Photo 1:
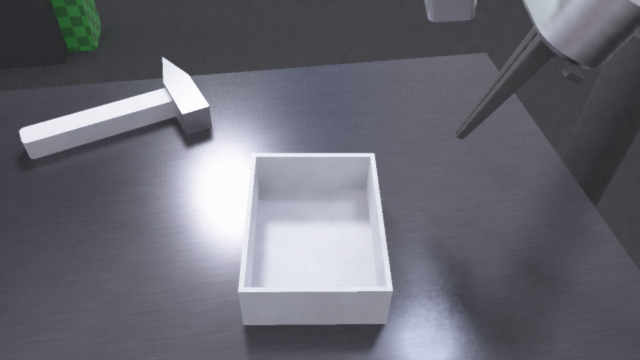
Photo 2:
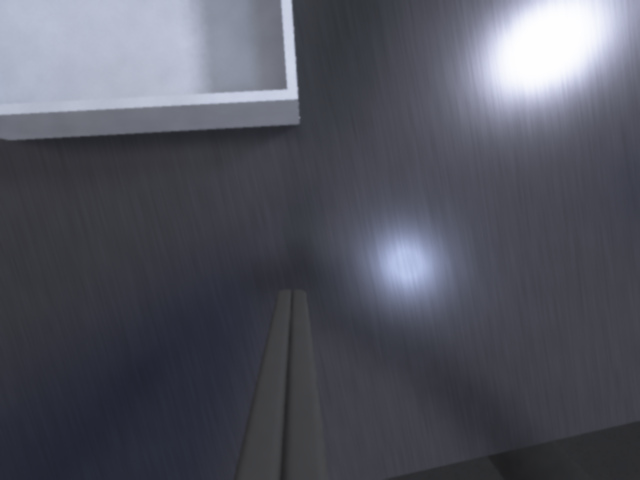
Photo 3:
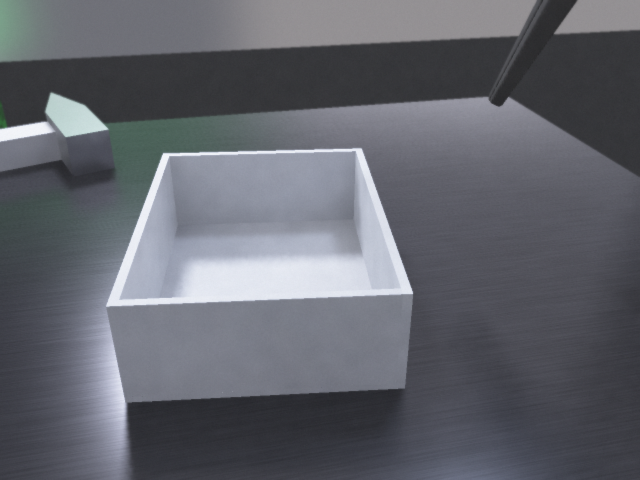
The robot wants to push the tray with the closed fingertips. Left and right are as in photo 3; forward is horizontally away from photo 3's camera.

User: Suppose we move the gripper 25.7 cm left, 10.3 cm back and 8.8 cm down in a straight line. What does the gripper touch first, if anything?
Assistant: The tray
